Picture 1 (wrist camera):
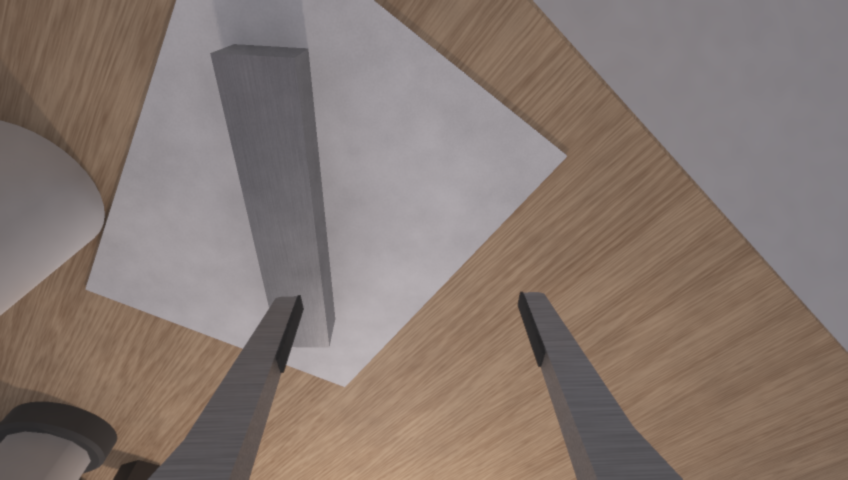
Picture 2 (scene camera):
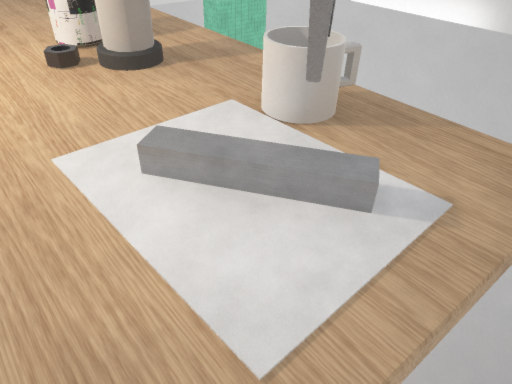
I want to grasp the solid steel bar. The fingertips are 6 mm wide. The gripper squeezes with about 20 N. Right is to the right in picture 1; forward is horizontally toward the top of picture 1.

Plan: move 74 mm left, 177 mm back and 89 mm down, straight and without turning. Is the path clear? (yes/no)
yes

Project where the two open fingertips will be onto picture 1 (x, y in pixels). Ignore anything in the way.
(271, 396) and (358, 394)

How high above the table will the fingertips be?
38 mm

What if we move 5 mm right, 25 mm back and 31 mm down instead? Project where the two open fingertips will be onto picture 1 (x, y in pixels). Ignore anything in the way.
(344, 294) and (503, 291)

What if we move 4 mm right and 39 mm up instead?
(281, 432) and (582, 423)

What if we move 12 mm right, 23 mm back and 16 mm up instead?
(343, 394) and (558, 389)

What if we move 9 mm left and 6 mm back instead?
(276, 316) and (486, 312)

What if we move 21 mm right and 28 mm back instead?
(378, 361) and (566, 356)

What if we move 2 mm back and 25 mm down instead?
(319, 257) and (500, 255)

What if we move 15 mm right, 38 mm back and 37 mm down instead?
(373, 306) and (521, 303)

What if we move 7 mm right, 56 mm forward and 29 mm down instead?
(317, 79) and (547, 80)
